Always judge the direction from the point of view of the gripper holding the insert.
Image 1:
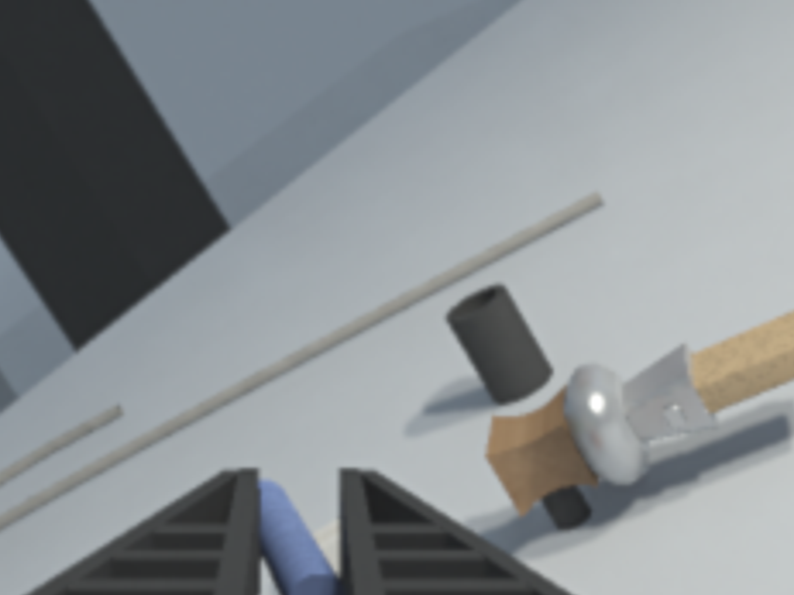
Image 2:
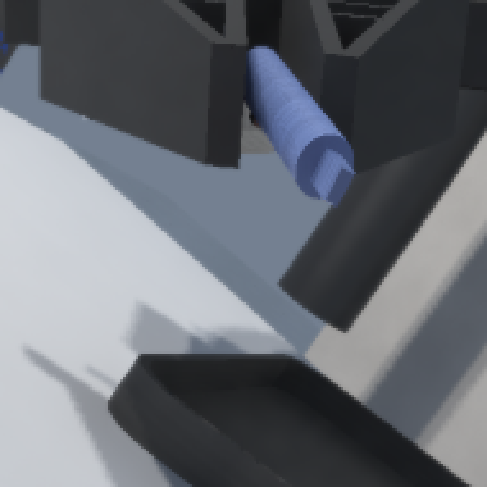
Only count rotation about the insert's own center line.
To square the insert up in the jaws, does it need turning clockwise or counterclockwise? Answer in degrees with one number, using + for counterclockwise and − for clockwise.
-23
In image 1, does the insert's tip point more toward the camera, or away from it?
Away
